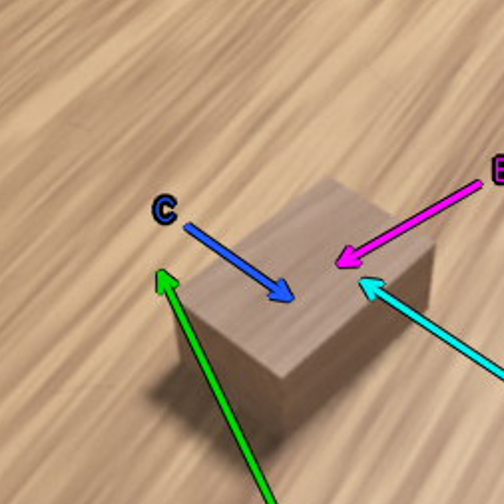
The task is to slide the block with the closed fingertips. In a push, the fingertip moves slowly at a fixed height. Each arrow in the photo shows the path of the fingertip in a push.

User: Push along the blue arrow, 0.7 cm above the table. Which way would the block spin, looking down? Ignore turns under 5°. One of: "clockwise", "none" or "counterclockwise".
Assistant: none
